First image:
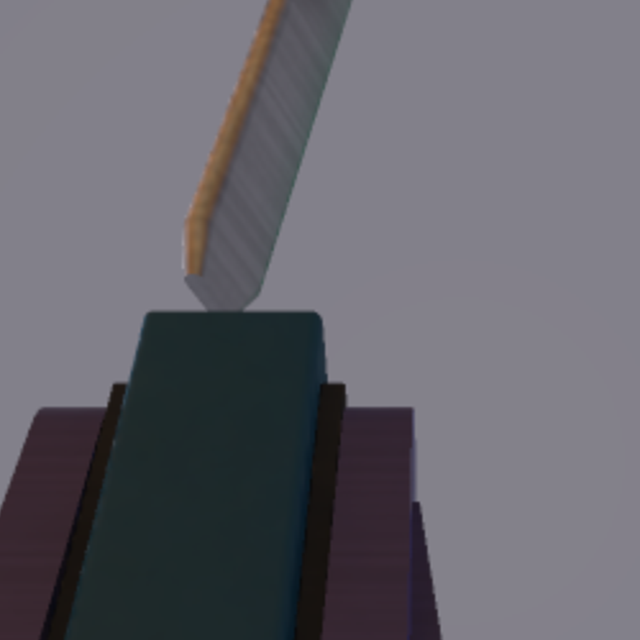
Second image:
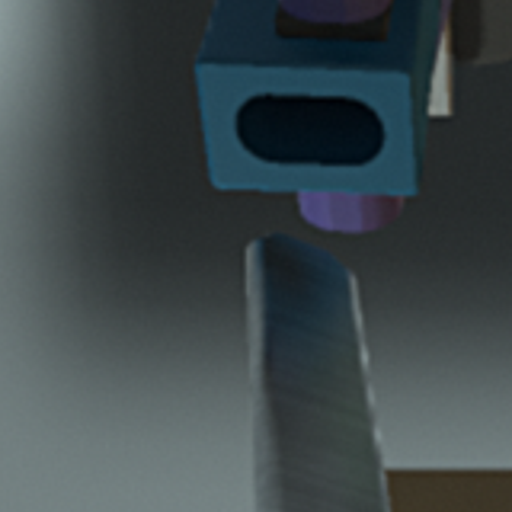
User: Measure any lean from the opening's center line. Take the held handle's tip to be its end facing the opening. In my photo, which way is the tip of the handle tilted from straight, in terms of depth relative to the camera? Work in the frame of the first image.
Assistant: Away from the camera

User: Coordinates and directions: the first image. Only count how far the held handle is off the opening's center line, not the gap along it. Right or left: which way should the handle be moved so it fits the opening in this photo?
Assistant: right

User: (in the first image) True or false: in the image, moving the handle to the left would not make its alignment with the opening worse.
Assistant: False

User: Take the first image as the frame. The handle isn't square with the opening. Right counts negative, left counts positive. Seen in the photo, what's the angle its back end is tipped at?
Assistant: -6°

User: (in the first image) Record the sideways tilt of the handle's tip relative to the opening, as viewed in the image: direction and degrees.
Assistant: Left, 6°
